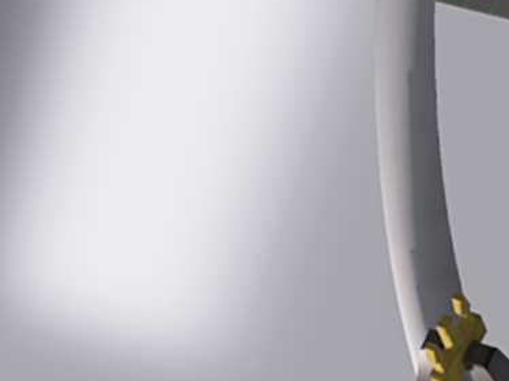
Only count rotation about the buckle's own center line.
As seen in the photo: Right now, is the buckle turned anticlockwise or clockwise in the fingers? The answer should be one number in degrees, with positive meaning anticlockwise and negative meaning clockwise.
-4.7
